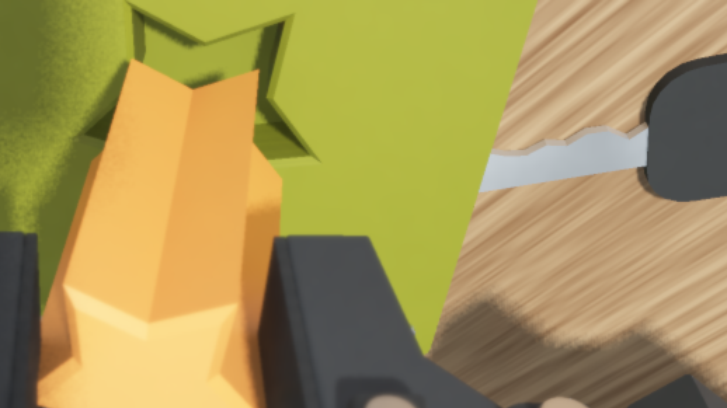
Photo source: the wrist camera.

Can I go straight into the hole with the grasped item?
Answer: Yes. It's lined up and straight, so push it straight in.

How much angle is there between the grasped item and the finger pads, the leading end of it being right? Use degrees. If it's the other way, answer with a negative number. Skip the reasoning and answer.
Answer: 9
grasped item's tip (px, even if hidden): (189, 138)
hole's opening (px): (198, 114)
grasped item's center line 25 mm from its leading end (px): (171, 233)

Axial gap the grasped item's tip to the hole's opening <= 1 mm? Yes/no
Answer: no
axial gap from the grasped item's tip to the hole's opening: 7.2 mm
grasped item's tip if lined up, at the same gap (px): (194, 137)
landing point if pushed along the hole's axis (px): (193, 114)
